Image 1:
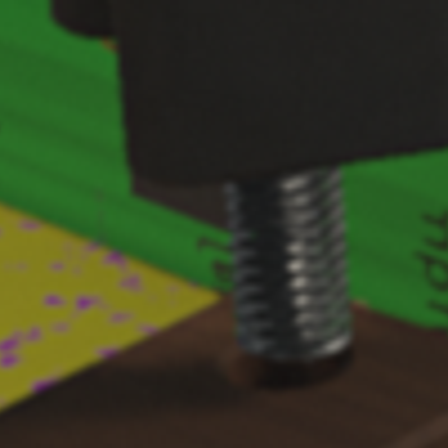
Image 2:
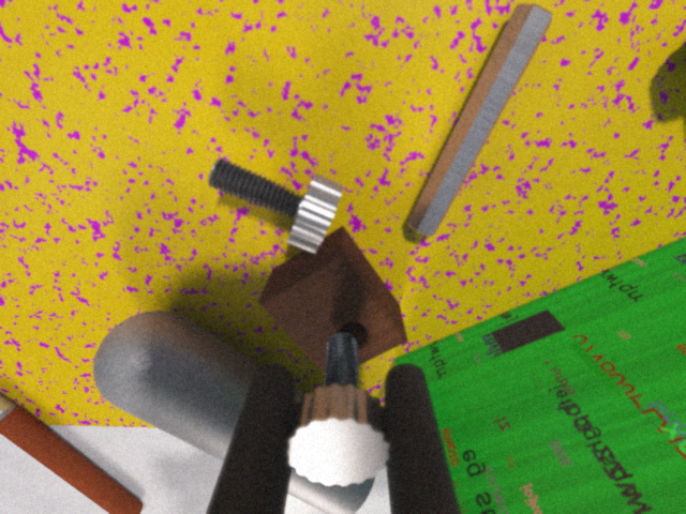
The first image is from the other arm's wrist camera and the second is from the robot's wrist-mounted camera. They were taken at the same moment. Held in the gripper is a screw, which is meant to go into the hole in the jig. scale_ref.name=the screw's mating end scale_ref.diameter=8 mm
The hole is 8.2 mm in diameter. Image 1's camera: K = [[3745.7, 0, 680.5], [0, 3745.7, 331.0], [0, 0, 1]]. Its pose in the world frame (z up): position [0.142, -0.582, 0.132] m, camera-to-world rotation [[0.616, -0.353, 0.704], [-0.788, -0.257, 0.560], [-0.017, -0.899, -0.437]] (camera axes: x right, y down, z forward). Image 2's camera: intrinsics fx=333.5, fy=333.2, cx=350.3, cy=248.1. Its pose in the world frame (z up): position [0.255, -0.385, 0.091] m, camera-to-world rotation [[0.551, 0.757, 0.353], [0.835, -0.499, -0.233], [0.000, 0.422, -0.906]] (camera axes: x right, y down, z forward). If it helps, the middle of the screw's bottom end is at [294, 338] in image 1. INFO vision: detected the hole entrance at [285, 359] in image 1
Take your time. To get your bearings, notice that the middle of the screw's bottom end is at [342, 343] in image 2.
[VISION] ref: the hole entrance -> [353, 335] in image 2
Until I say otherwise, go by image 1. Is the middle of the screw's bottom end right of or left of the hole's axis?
Right

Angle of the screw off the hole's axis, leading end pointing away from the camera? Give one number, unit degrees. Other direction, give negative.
0

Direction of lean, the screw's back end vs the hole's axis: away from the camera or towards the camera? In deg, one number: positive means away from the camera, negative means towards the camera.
0

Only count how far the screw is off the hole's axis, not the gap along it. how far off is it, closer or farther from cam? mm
closer, 2.9 mm

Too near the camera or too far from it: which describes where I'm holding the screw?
Too near the camera.
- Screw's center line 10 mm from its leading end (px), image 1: [285, 202]
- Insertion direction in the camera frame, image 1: [0.02, 0.90, 0.44]
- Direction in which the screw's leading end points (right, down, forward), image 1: [0.02, 0.90, 0.44]
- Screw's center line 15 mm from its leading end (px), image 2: [340, 389]
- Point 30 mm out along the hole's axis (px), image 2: [354, 439]
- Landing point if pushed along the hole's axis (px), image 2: [342, 336]
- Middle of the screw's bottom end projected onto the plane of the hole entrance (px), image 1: [297, 377]
